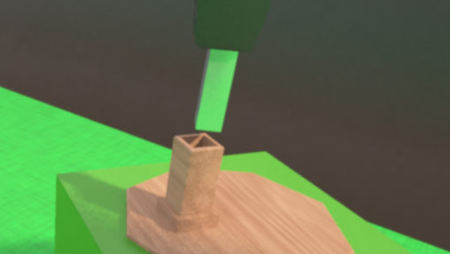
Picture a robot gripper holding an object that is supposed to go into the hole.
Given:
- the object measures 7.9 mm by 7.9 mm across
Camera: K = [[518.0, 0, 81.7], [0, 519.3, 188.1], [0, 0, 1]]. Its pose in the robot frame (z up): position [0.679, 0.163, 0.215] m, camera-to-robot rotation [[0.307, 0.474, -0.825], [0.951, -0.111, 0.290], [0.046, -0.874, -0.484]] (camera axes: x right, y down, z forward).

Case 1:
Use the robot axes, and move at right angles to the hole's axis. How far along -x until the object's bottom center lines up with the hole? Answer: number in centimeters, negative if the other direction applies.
-0.15

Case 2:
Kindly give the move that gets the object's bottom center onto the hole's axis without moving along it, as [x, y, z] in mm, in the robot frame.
[1.5, -3.2, 0.0]

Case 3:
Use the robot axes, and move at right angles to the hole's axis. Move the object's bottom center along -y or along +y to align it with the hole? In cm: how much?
-y, 0.32 cm

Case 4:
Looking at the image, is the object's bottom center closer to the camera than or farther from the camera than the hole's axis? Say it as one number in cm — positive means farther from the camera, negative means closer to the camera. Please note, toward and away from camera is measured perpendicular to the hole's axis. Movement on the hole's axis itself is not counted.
+0.30

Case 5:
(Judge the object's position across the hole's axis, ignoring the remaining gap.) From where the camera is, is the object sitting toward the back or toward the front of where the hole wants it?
back

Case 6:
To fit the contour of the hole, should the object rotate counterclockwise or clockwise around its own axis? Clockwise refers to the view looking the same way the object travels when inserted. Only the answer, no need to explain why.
counterclockwise

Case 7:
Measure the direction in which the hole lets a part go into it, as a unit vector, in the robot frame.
[0.00, 0.00, -1.00]

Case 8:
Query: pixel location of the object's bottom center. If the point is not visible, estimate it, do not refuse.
(207,125)

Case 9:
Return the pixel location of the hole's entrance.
(198,141)

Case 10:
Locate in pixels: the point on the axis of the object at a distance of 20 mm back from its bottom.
(219,65)

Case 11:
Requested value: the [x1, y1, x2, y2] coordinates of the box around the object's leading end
[194, 119, 220, 131]

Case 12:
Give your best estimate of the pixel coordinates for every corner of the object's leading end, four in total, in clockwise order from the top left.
(194,119), (218,121), (220,131), (195,129)

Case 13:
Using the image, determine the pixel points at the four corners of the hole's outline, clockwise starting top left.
(180,137), (204,134), (218,145), (193,148)

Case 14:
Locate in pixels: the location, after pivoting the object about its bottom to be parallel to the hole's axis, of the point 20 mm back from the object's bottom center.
(217,64)

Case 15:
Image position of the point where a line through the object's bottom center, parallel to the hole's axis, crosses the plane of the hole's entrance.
(205,138)
